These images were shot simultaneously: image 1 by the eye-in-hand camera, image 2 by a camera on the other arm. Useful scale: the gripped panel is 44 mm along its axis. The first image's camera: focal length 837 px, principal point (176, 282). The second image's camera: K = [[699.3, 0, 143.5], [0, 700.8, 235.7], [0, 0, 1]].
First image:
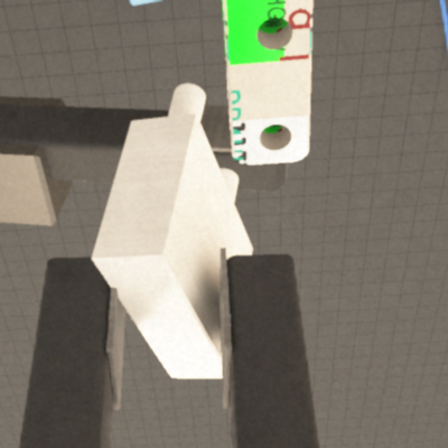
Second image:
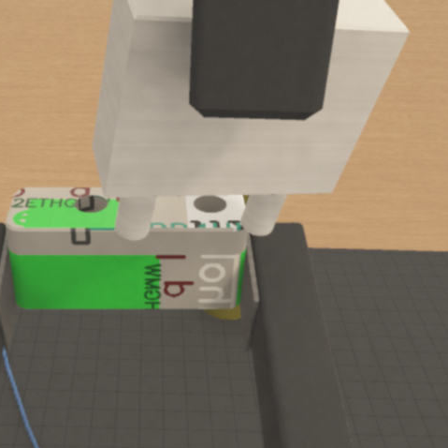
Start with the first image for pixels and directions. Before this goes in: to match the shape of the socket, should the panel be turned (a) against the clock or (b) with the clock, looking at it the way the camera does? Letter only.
b

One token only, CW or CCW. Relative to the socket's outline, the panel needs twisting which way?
CW

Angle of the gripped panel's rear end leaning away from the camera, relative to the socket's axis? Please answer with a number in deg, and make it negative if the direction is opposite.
9

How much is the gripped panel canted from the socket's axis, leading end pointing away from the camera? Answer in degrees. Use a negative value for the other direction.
-9

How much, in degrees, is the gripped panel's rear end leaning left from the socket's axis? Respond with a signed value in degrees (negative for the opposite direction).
12

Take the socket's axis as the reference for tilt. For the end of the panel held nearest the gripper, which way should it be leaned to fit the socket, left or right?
right

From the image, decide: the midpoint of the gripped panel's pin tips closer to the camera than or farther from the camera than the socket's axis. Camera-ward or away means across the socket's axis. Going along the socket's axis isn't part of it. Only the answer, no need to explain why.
Farther

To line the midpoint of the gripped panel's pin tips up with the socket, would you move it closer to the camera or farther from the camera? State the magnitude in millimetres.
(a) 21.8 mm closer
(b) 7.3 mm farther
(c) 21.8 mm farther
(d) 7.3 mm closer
d

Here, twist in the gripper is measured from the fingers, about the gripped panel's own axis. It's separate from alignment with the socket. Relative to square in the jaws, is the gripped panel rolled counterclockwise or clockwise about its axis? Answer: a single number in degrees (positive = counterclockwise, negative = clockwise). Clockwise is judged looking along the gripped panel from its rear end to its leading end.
18
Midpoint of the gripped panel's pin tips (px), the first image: (208, 136)
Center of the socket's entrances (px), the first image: (275, 88)
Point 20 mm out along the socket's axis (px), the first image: (284, 151)
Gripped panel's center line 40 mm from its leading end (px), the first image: (171, 304)
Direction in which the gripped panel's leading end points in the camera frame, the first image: [0.18, -0.82, 0.54]
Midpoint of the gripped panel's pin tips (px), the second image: (195, 228)
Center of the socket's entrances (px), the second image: (150, 203)
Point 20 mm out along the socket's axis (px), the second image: (151, 109)
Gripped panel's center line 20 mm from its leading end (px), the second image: (222, 140)
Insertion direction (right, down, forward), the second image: [0.00, 0.82, 0.57]
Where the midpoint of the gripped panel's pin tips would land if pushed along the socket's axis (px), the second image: (194, 243)
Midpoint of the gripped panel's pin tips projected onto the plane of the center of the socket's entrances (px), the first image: (208, 126)

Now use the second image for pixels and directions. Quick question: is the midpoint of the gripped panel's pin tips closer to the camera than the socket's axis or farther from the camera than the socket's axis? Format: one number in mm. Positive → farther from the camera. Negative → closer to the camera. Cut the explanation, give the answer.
-13.2

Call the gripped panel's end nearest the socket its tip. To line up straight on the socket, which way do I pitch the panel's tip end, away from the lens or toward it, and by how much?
Toward the lens, 11°
